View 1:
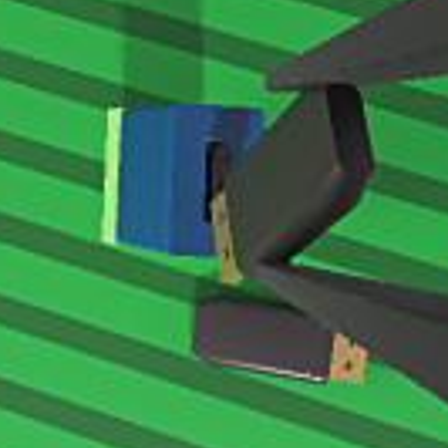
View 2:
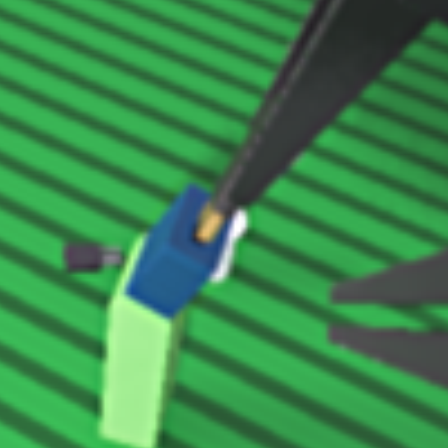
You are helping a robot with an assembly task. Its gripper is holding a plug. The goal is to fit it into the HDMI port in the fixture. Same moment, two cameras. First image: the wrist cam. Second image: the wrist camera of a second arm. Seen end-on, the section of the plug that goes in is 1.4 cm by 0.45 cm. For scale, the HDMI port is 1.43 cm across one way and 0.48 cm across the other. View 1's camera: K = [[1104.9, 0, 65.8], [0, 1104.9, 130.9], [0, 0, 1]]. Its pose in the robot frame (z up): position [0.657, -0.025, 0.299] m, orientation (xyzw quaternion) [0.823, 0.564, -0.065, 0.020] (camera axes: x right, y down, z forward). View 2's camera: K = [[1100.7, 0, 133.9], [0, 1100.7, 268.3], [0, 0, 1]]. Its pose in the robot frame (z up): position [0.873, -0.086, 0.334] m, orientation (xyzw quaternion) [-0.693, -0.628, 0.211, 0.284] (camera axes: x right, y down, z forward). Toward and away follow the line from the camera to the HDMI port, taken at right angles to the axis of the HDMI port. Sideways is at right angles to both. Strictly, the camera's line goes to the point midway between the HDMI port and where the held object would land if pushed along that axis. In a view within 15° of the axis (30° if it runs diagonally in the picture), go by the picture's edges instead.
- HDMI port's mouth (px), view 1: x=217, y=181
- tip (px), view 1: x=228, y=243
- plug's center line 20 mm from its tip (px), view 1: x=275, y=198
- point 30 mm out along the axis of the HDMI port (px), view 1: x=299, y=185
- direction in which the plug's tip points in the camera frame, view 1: [-0.23, 0.43, 0.87]
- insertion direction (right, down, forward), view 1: [-0.27, 0.02, 0.96]
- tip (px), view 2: x=205, y=230
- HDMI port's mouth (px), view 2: x=203, y=226
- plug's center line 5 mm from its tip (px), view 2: x=214, y=216
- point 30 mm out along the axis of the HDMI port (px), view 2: x=257, y=167
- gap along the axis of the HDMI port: 9.5 mm
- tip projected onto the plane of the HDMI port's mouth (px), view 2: x=189, y=248
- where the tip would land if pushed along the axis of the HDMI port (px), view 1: x=205, y=239
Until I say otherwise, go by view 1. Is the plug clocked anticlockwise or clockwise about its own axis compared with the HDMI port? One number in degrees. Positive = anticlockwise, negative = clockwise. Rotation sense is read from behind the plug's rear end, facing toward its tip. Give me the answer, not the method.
0.2
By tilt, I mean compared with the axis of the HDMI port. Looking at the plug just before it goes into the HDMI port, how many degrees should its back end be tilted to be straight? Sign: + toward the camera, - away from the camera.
-4.4°
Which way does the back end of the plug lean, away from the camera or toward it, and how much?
Toward the camera, 4.4 degrees.
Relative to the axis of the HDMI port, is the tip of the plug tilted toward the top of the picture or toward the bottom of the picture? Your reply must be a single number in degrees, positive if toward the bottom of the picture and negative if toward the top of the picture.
23.9
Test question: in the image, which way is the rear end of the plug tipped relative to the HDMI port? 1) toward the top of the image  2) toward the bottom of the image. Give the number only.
1
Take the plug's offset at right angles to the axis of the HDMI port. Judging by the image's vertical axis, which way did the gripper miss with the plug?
Down
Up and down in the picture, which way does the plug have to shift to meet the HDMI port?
Up
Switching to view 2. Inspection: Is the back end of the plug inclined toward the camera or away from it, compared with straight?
The back end is inclined 22.7° away from the camera.
